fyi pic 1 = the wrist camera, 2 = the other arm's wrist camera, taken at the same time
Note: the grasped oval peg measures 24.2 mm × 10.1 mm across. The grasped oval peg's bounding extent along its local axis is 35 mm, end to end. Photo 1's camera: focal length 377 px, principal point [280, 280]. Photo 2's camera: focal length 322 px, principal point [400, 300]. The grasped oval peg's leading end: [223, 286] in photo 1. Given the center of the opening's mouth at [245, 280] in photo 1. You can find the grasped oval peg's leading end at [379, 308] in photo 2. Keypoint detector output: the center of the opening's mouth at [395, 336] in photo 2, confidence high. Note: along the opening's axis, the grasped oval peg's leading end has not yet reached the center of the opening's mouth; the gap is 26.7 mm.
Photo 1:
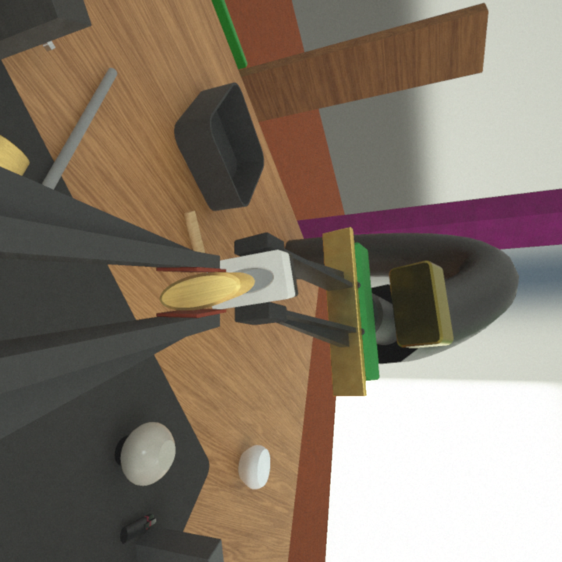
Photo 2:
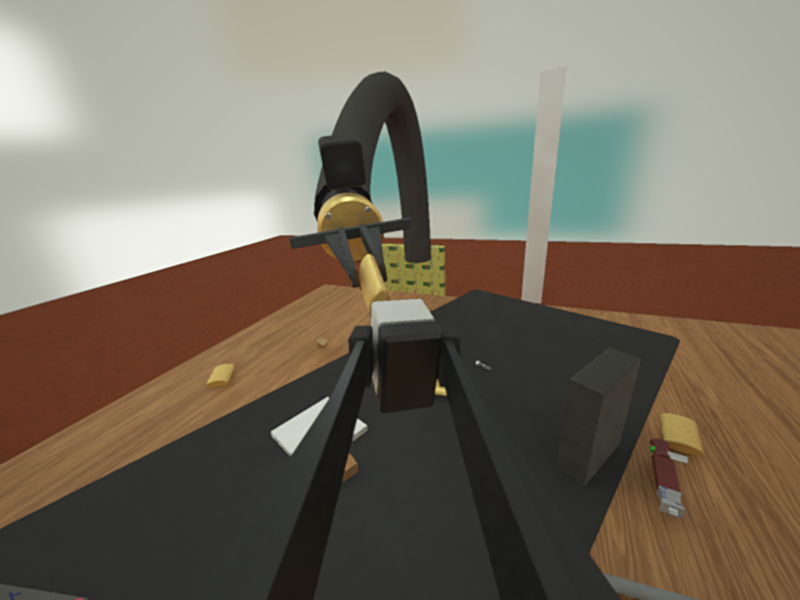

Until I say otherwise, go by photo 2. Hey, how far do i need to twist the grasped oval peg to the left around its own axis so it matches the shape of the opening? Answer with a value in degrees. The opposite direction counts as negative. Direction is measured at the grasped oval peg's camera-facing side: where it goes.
3
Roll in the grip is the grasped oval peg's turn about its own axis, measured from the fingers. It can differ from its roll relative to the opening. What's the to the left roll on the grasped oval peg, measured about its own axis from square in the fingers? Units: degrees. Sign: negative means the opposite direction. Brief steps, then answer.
Across its leading end, its midline runs from [371, 308] to [387, 307]
Square in the fingers, that would run from [372, 310] to [387, 306]
So it's rolled about 12° to the right
Final answer: -12
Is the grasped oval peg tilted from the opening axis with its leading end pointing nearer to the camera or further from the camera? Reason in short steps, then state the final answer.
Leading end at [379, 308]
30 mm back along its center line: [368, 276]
If it were straight, that would be at [370, 283]
The difference has a component of 8.2 px nearer to the camera
At about 1.56 px/mm, that's 8.2 / 1.56 = 5.3 mm
Its rear end leans asin(5.3 / 30) = 10° that way, so its leading end points further from the camera
Final answer: further
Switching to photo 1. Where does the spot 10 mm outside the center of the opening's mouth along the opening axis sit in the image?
[238, 280]
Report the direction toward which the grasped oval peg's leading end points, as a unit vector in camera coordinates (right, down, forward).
[0.05, -0.02, 1.00]
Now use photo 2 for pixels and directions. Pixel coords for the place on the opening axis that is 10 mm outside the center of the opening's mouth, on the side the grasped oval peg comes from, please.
[391, 324]
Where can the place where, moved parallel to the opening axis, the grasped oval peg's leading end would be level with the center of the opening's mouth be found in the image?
[390, 337]
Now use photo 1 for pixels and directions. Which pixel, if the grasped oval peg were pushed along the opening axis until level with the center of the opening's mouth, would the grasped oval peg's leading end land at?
[246, 285]
